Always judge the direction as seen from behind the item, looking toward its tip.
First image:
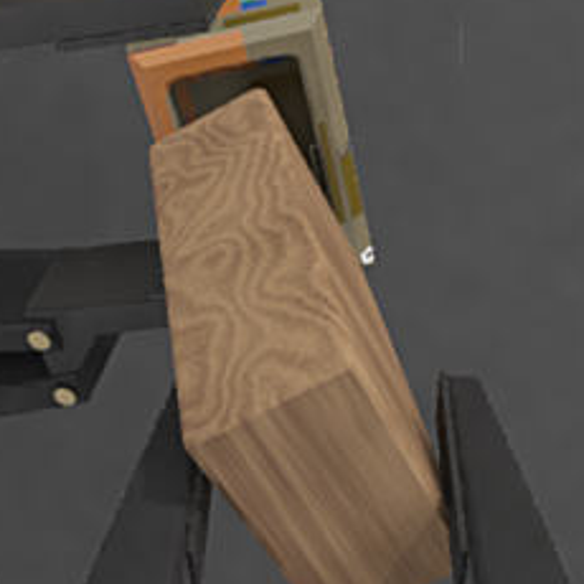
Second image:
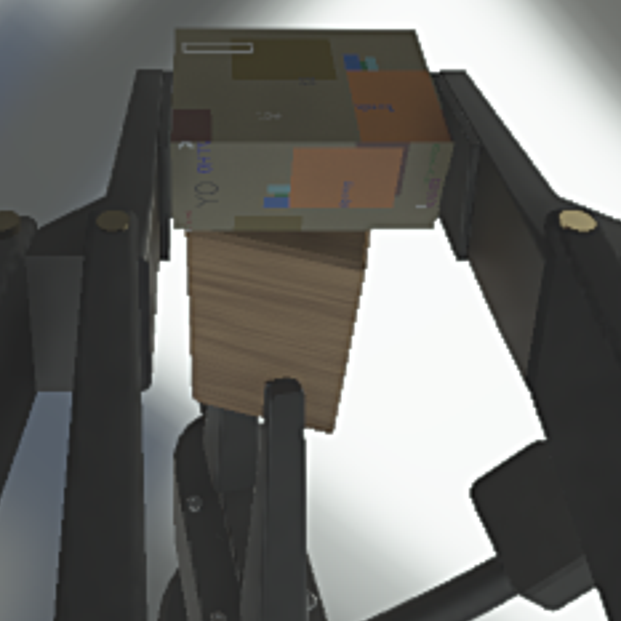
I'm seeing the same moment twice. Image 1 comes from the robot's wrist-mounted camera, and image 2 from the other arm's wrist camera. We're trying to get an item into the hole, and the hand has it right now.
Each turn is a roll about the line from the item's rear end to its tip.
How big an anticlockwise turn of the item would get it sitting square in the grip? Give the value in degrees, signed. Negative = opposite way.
-26
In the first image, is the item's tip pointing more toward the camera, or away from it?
Away
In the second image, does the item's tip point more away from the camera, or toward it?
Toward
